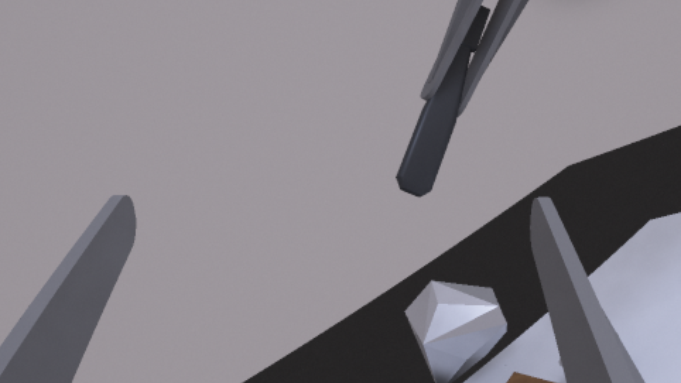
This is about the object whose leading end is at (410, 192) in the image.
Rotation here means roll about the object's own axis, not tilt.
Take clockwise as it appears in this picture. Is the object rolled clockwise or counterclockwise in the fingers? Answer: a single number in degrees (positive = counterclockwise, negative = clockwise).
17
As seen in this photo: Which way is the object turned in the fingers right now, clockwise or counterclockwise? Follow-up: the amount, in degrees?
Counterclockwise, 17°
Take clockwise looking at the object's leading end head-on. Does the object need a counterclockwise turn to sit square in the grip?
No
